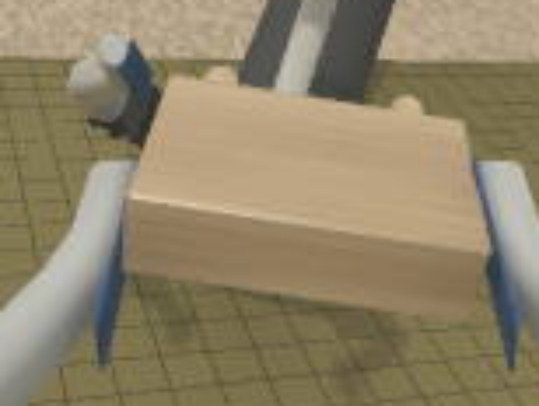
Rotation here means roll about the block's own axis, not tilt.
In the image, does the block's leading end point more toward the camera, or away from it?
away
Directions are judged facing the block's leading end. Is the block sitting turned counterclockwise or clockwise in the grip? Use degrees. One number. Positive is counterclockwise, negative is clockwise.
9
